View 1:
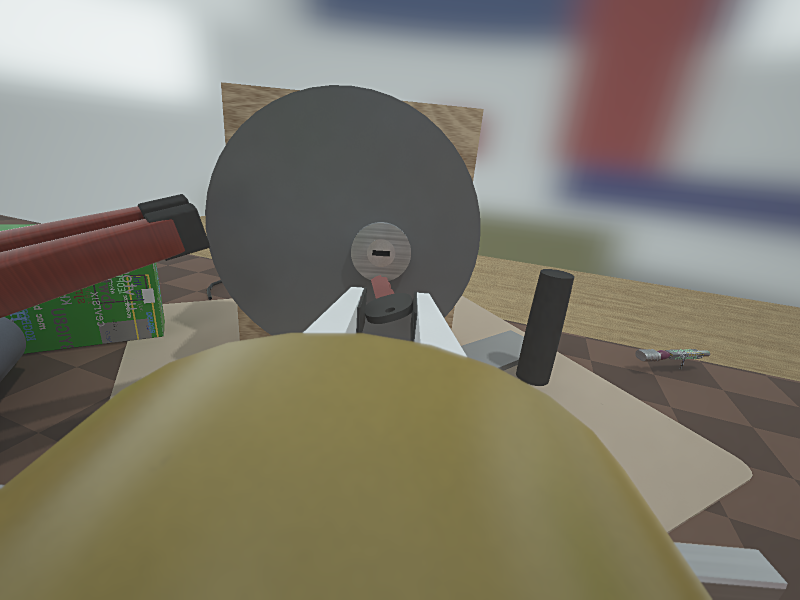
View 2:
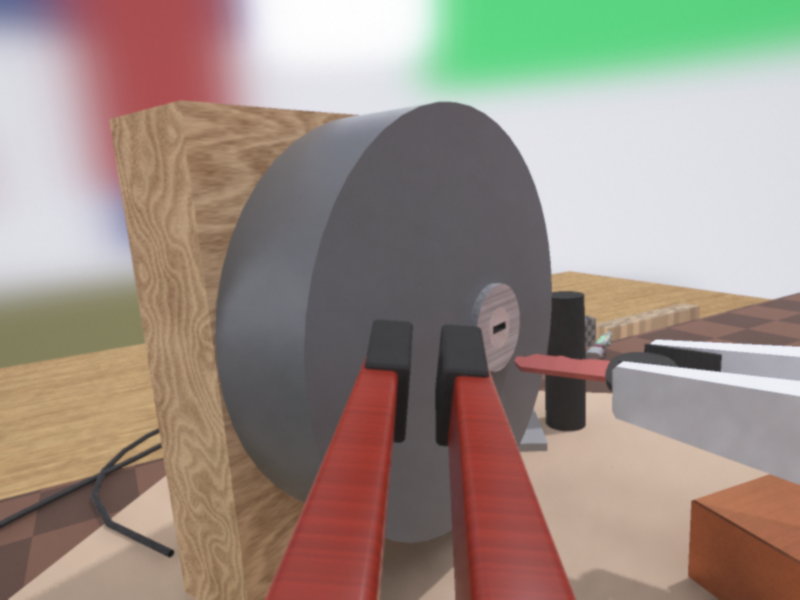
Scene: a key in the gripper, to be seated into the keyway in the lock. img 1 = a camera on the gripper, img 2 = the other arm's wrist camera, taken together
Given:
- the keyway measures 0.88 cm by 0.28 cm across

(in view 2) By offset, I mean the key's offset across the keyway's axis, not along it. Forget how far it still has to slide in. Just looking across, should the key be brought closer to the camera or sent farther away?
closer
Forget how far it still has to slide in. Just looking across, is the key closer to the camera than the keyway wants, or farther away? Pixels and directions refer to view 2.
farther away
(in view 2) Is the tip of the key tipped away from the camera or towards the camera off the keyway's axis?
Towards
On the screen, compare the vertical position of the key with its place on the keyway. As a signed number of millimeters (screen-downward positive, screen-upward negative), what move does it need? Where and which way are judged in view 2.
-10.3 mm
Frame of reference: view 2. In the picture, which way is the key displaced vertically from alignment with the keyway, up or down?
Down
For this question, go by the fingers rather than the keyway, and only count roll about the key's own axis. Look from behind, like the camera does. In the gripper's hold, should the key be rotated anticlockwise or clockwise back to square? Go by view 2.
It should be rotated clockwise by 18 degrees.
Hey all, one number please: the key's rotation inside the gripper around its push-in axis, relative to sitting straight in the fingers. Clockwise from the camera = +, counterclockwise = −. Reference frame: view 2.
-18°
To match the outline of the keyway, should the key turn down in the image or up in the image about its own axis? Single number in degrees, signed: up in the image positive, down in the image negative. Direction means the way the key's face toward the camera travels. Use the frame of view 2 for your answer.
18
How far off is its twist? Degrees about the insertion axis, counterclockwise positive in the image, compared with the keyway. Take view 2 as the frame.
+18
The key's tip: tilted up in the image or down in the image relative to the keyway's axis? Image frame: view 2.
Down
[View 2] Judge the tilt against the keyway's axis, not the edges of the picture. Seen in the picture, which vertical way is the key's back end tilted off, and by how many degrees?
Up, 2°
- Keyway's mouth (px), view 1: [381, 253]
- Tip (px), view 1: [378, 277]
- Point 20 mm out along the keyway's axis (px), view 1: [381, 264]
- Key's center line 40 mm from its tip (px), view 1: [389, 308]
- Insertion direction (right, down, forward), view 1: [-0.05, -0.36, 0.93]
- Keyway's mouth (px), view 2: [499, 327]
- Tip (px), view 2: [516, 360]
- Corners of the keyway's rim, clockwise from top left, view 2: [492, 326], [505, 320], [505, 328], [493, 334]
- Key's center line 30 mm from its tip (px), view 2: [609, 371]
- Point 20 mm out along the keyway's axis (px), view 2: [555, 334]
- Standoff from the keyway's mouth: 6.1 mm
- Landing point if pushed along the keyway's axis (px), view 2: [499, 358]
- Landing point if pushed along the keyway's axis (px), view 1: [378, 273]
